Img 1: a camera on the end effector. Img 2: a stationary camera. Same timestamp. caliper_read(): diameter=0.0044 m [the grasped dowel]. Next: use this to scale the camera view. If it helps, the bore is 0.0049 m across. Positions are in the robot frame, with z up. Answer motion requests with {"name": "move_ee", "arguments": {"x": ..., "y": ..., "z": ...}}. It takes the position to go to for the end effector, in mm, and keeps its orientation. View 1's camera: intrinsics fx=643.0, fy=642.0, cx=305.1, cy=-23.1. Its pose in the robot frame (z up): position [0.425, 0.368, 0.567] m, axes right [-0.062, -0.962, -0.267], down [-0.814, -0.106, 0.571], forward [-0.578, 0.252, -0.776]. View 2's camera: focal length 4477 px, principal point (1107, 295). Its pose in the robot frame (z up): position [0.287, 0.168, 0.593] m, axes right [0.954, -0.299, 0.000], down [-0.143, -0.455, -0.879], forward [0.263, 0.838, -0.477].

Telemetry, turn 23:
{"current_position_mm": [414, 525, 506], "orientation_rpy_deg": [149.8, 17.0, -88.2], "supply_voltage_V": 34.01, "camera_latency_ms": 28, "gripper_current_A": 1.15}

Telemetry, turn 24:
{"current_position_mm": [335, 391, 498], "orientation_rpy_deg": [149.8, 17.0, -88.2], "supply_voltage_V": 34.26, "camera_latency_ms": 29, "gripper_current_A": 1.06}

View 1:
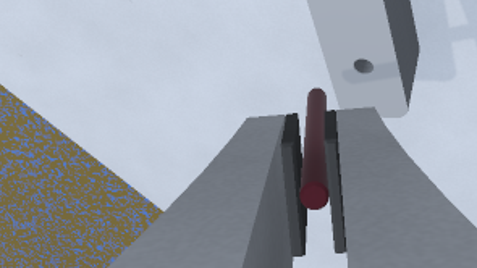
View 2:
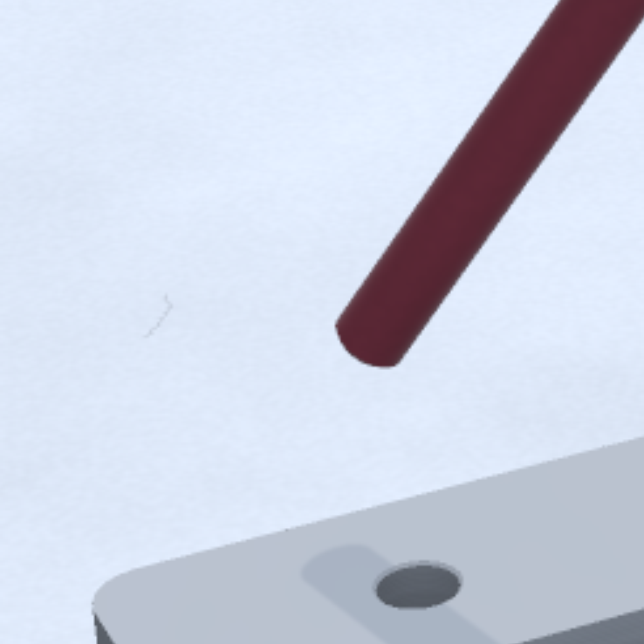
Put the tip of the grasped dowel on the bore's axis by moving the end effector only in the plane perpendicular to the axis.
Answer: {"name": "move_ee", "arguments": {"x": 336, "y": 382, "z": 498}}

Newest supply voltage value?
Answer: 34.26 V

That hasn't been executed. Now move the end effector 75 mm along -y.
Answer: {"name": "move_ee", "arguments": {"x": 335, "y": 316, "z": 498}}
